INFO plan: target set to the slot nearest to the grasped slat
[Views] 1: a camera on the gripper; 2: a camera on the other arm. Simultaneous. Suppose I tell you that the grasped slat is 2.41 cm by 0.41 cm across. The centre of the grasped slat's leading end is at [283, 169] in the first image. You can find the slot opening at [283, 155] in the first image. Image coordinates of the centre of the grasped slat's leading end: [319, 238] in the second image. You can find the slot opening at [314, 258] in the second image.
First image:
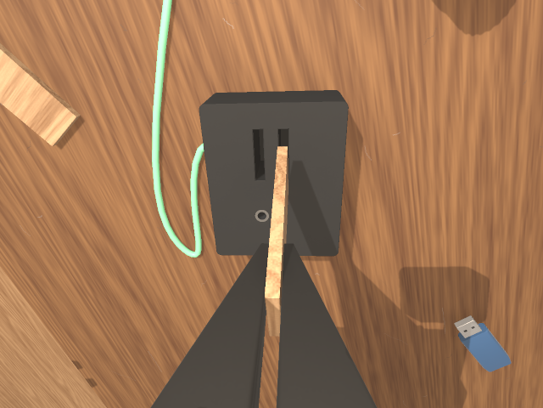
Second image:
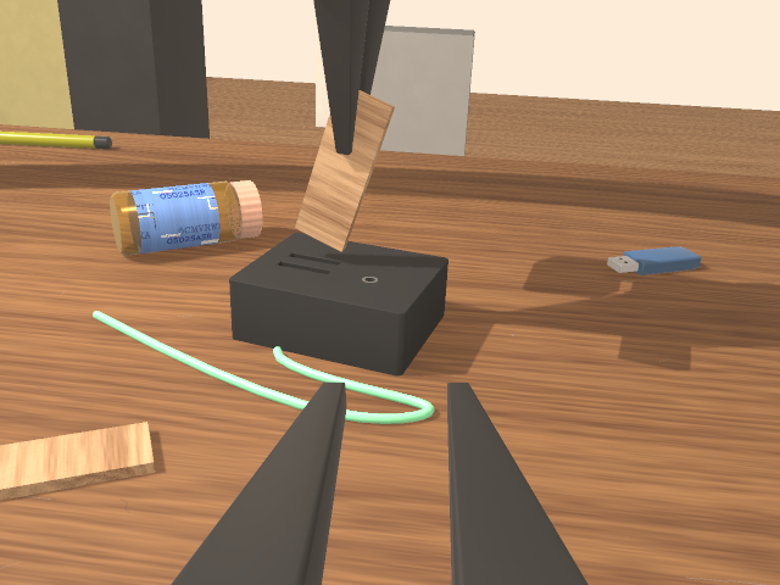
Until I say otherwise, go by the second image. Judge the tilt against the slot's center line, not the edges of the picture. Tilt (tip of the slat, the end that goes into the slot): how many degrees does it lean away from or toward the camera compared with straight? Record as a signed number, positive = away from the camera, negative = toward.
9°
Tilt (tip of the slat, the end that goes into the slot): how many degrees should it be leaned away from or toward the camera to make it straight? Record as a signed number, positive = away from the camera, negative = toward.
-9°
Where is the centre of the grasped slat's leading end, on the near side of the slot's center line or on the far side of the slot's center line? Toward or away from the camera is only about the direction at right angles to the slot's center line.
near side
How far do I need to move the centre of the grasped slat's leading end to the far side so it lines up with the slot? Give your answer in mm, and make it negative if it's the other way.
1.0
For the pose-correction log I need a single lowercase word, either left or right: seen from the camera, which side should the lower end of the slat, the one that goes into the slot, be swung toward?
right
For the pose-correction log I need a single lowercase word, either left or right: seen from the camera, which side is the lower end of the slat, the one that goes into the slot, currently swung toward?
left
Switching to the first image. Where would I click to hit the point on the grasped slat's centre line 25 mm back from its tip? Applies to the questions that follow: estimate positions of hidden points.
[280, 210]
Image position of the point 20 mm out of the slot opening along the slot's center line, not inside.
[282, 172]
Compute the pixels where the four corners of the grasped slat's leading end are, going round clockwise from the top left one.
[277, 146], [287, 146], [288, 189], [279, 189]
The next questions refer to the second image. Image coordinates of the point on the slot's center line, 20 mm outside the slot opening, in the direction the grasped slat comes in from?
[314, 216]
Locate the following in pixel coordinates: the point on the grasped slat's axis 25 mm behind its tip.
[335, 190]
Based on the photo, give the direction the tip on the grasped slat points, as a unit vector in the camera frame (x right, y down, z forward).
[-0.32, 0.80, 0.51]
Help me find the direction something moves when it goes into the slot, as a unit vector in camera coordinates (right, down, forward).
[-0.04, 0.91, 0.42]
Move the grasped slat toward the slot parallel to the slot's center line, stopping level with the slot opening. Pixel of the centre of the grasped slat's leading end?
[319, 259]
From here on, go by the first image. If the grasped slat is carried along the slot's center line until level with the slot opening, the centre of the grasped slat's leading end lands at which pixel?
[283, 161]
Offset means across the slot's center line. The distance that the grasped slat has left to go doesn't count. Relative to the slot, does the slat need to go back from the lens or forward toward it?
Forward toward the lens, 2.4 mm.
